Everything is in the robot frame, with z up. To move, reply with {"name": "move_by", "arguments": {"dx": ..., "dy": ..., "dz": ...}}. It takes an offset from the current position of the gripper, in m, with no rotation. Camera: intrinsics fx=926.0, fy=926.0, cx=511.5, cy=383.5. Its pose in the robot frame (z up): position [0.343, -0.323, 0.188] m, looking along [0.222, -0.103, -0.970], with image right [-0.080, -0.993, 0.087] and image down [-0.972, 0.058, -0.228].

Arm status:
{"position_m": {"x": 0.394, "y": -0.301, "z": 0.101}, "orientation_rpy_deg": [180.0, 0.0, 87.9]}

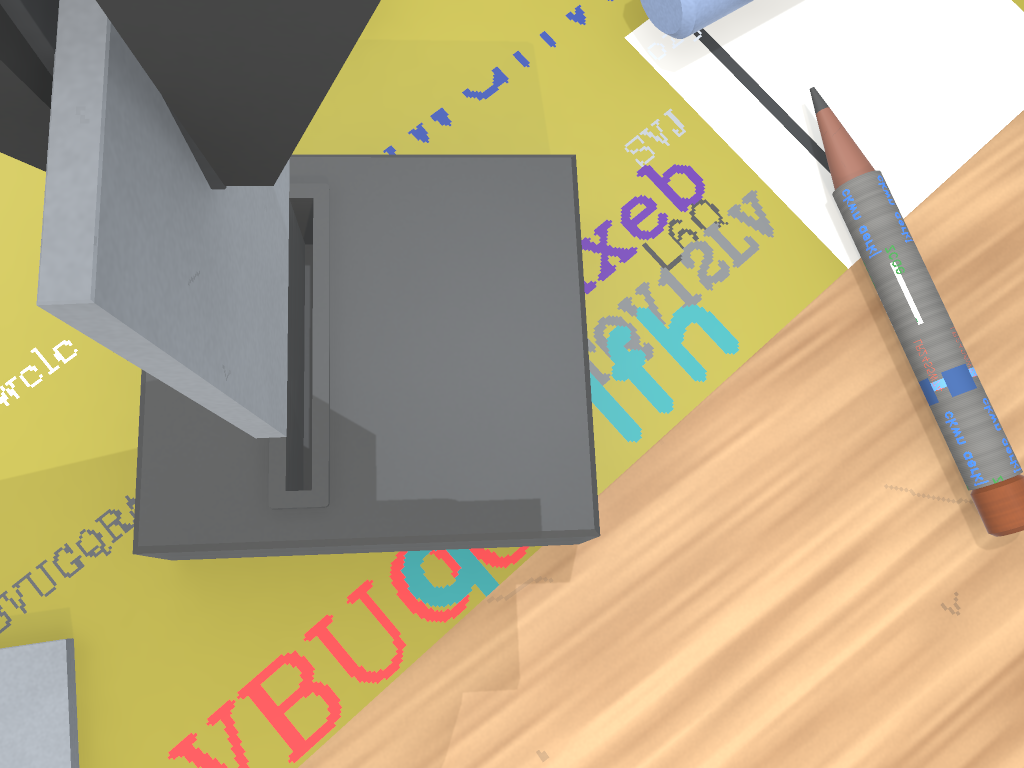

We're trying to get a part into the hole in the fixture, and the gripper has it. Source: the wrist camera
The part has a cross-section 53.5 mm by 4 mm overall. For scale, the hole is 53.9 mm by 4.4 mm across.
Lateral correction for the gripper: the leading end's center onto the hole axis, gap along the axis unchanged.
{"name": "move_by", "arguments": {"dx": -0.002, "dy": 0.002, "dz": 0.000}}

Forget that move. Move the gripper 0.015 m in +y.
{"name": "move_by", "arguments": {"dx": 0.000, "dy": 0.015, "dz": 0.000}}
